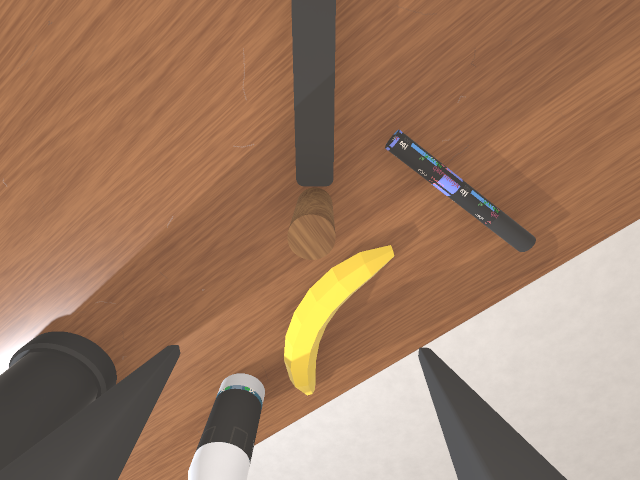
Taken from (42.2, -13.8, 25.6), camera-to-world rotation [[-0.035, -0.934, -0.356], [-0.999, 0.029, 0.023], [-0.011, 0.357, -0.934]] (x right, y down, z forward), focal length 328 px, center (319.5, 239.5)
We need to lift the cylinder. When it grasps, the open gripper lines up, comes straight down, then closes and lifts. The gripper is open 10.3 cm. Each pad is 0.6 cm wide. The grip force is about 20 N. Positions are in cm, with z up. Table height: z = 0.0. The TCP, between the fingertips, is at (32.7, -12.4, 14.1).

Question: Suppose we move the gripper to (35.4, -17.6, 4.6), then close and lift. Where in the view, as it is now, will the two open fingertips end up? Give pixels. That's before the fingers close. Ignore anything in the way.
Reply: (307, 221) and (461, 222)

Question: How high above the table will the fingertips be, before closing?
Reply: 4.6 cm

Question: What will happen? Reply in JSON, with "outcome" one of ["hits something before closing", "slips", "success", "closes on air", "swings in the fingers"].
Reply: {"outcome": "hits something before closing"}
